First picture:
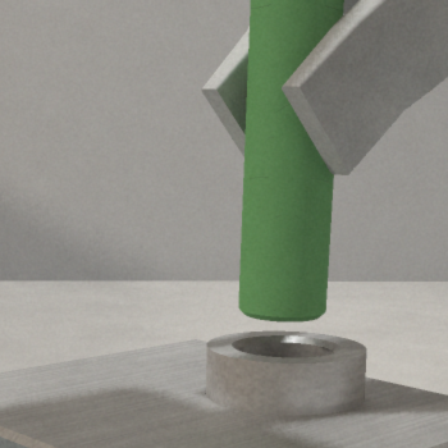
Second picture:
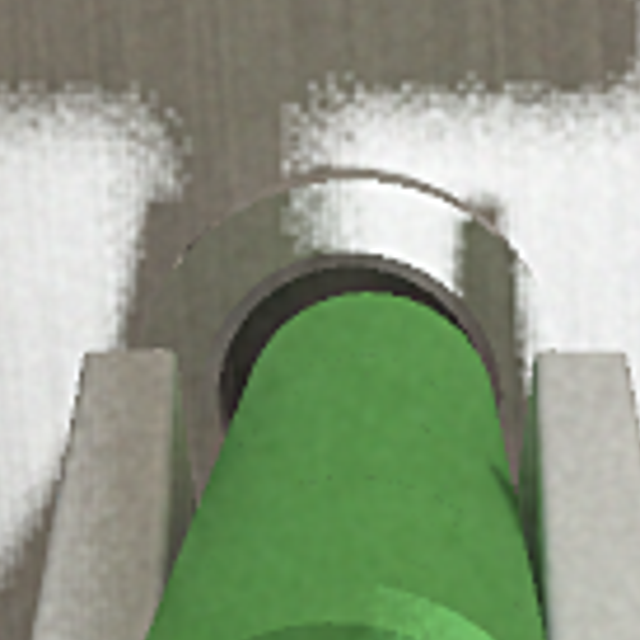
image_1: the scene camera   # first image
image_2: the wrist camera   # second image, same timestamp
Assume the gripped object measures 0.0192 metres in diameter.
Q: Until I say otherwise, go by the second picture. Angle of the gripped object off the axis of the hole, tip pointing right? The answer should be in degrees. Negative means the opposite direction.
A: 1
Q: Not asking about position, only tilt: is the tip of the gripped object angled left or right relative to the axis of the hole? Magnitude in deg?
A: Right, 1°
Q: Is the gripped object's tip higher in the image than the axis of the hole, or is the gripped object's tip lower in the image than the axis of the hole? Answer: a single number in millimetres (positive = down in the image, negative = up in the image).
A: -0.3
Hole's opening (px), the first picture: [286, 346]
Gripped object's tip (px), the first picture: [281, 314]
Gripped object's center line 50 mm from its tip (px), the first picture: [293, 80]
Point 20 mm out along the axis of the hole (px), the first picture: [289, 255]
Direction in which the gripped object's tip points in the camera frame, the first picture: [-0.03, 0.98, 0.22]
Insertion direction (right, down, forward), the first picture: [-0.01, 0.98, 0.20]
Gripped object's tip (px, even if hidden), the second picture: [369, 415]
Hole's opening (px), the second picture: [350, 402]
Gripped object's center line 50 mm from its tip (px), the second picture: [354, 594]
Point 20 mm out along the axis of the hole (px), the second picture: [350, 455]
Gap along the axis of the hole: 6.9 mm
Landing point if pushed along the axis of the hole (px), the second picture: [368, 399]
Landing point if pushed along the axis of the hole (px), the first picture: [280, 345]
